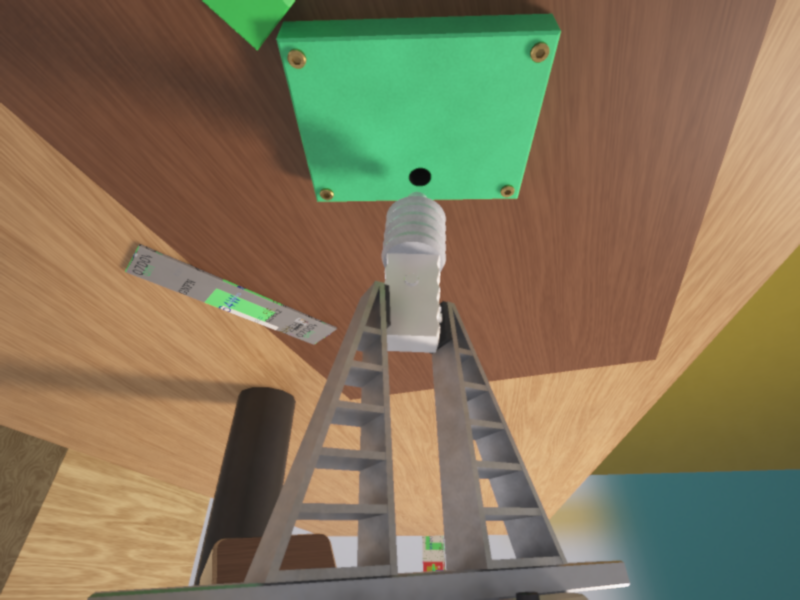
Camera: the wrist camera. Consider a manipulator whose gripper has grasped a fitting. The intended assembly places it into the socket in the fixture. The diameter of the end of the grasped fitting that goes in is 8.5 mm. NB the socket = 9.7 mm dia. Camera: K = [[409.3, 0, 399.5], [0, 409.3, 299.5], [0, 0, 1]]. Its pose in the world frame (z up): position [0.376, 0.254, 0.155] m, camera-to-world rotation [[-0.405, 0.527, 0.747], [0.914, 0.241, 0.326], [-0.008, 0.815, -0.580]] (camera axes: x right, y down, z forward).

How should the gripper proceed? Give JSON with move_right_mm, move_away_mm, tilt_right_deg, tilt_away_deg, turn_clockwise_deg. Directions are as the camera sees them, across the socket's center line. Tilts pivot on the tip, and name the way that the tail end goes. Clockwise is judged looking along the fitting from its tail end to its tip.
{"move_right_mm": 1.5, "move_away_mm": -2.2, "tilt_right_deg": 3, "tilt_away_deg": 3, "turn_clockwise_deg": 0}

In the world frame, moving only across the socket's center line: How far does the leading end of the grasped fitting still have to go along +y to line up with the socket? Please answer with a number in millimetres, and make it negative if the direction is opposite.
0.4

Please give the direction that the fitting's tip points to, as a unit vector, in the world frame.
[0.03, 0.07, -1.00]

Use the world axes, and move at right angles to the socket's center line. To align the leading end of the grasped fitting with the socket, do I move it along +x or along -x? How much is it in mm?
-x, 2.6 mm
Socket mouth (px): [420, 177]
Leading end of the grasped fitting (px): [416, 199]
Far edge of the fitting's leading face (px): [417, 207]
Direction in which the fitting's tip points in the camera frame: [0.06, -0.78, 0.62]
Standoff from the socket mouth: 11.4 mm
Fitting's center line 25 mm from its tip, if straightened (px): [418, 245]
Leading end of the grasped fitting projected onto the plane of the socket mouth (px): [416, 181]
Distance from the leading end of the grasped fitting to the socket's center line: 2.7 mm
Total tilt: 4°
